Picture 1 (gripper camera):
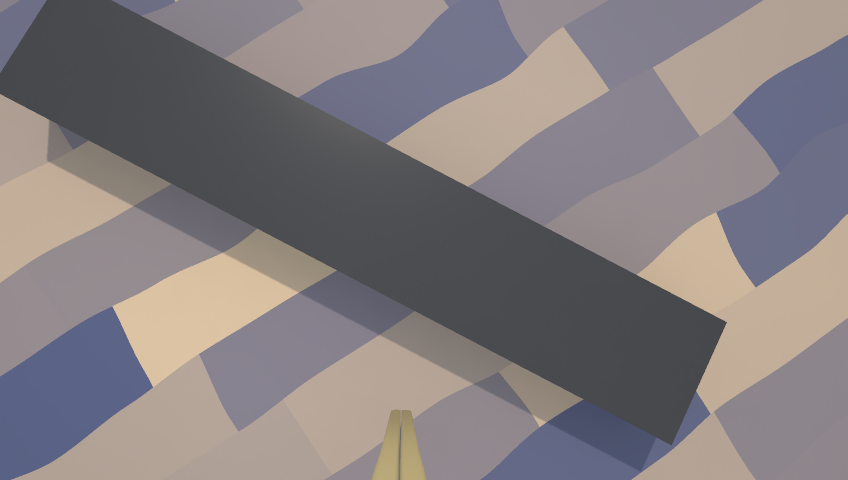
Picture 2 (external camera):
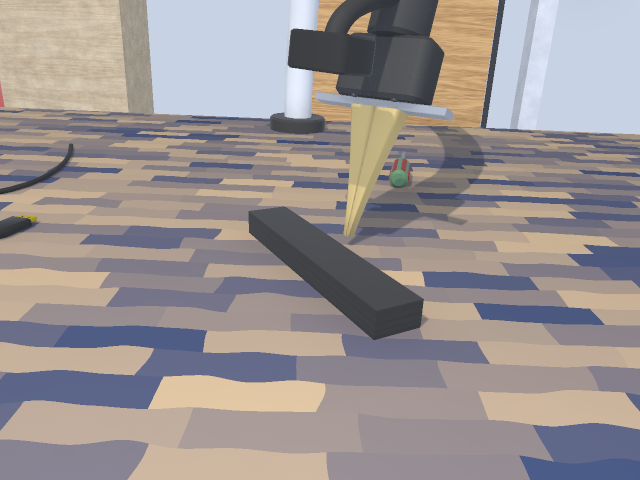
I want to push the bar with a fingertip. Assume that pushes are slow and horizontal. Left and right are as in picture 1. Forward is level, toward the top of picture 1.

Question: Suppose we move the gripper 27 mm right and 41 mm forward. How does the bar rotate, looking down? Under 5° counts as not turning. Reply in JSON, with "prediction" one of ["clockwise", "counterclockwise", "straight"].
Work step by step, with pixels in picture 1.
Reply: The push goes from (400, 421) to (507, 256).
In picture 1, it goes mostly up.
The center of mass is at (366, 212).
The push's line passes right of the center of mass.
Pushing up, right of the center of mass, turns it counterclockwise.
Answer: {"prediction": "counterclockwise"}
